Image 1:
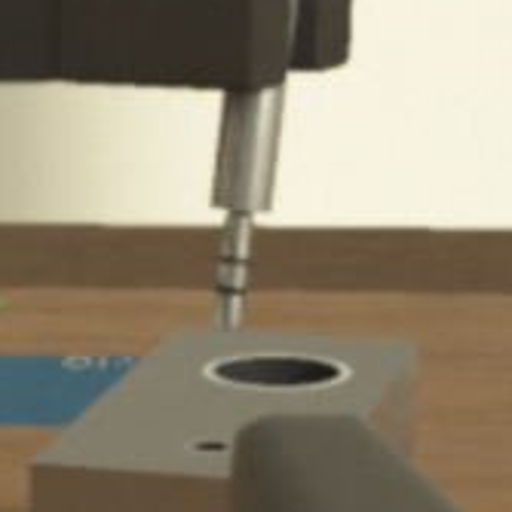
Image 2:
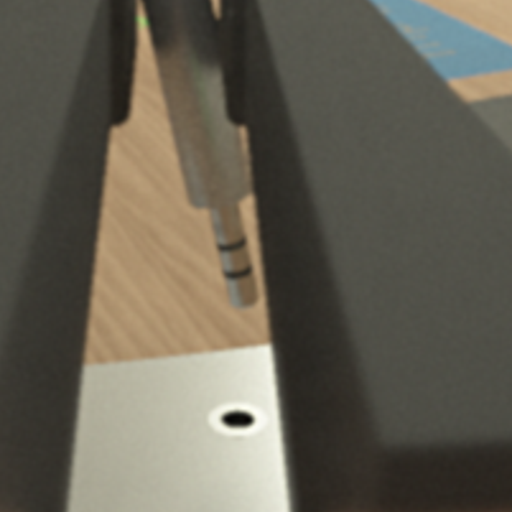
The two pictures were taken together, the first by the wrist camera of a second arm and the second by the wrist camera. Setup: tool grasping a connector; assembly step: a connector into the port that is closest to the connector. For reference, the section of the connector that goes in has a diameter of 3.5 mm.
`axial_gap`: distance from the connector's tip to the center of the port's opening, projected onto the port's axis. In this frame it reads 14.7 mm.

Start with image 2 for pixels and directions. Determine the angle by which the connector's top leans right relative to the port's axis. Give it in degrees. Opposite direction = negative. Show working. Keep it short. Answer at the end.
Lower end at (245, 303)
30 mm back along its center line: (189, 56)
If it were straight, that would be at (250, 50)
The difference has a component of 61.2 px left
At about 9.6 px/mm, that's 61.2 / 9.6 = 6.4 mm
Its top leans asin(6.4 / 30) = 12° that way, so its lower end points right
Answer: -12
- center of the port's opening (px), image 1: (211, 446)
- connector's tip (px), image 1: (226, 330)
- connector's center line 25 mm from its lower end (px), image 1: (251, 116)
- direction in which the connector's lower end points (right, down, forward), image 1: [-0.09, 0.99, 0.14]
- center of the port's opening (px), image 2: (238, 419)
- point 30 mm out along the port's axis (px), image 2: (243, 187)
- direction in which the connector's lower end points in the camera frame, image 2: [0.21, 0.95, 0.22]
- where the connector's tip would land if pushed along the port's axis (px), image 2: (242, 410)
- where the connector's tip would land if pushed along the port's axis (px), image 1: (224, 450)
